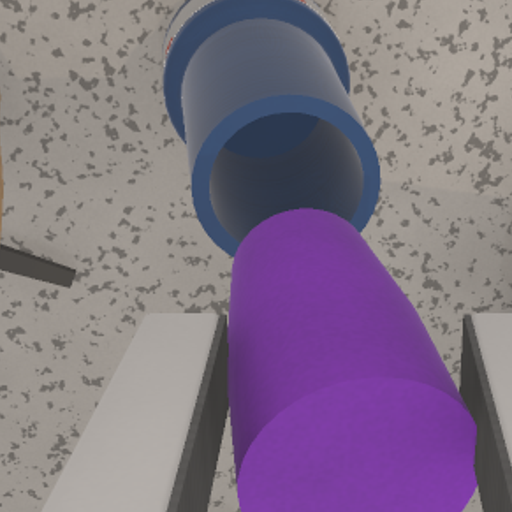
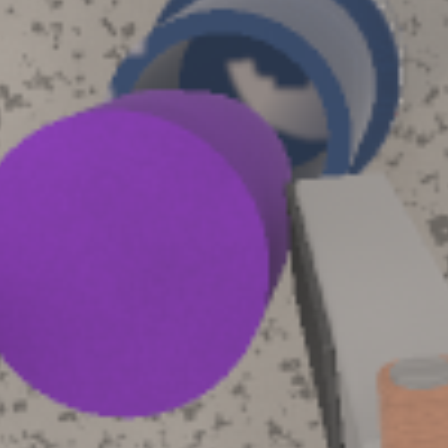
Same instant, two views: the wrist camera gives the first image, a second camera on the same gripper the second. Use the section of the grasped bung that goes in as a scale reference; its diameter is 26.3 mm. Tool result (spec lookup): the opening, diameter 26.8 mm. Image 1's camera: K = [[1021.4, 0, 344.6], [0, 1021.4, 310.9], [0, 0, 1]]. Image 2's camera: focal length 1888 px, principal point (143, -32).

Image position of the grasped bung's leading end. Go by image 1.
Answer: (301, 270)
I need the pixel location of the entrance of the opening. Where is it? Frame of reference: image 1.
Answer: (287, 186)
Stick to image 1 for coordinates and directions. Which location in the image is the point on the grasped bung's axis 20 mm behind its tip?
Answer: (324, 348)
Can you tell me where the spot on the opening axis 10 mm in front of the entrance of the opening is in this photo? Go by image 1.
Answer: (294, 211)
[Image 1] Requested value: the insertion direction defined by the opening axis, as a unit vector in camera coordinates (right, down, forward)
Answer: [-0.17, -0.51, 0.84]
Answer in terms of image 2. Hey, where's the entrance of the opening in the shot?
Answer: (224, 136)
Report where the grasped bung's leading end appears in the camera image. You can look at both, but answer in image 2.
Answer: (201, 182)
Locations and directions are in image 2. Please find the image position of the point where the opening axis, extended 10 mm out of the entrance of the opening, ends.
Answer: (213, 150)
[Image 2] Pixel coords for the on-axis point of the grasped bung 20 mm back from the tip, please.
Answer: (168, 214)
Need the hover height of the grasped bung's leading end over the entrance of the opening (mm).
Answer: 30.3
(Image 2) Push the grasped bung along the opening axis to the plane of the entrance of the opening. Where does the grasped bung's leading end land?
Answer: (237, 135)
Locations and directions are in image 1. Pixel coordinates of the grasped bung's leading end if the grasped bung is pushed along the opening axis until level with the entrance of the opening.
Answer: (277, 186)
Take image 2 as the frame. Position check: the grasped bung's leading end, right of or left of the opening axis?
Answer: right
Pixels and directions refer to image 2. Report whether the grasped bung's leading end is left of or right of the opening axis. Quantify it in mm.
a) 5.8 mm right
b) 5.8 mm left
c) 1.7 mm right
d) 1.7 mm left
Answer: c
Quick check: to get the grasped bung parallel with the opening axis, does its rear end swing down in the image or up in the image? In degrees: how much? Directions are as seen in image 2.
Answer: 2° down
